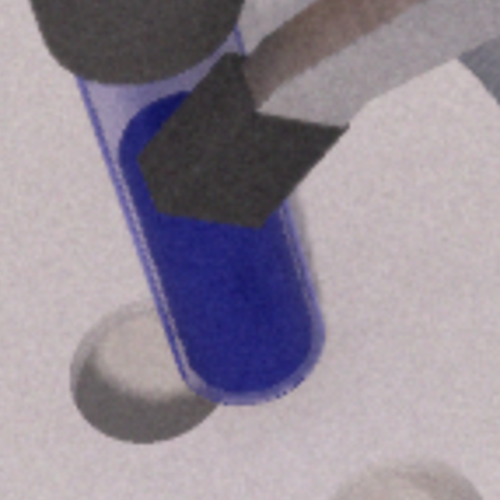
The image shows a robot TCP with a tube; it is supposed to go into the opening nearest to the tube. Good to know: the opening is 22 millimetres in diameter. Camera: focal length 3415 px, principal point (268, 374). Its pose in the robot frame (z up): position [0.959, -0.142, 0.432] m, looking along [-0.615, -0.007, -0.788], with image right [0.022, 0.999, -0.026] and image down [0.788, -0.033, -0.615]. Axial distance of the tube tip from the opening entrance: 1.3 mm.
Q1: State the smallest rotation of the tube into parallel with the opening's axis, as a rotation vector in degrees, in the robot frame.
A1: [-1, 7, 1]

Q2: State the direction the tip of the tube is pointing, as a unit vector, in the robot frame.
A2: [-0.04, 0.16, -0.99]

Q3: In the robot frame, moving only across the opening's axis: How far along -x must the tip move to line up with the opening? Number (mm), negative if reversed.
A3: -0.9

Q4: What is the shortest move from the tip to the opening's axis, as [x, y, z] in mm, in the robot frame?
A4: [0.9, -13.7, -2.0]

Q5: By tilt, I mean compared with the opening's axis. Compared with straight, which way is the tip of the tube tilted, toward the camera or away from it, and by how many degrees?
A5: Toward the camera, 7°

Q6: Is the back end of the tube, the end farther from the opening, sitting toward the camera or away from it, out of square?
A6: Away from it
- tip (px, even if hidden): (251, 347)
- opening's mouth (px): (150, 370)
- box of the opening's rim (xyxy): [69, 298, 232, 443]
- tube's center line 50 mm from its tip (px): (174, 106)
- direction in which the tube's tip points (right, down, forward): [0.18, 0.57, 0.80]
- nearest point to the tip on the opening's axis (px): (148, 365)
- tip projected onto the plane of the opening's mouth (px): (252, 351)
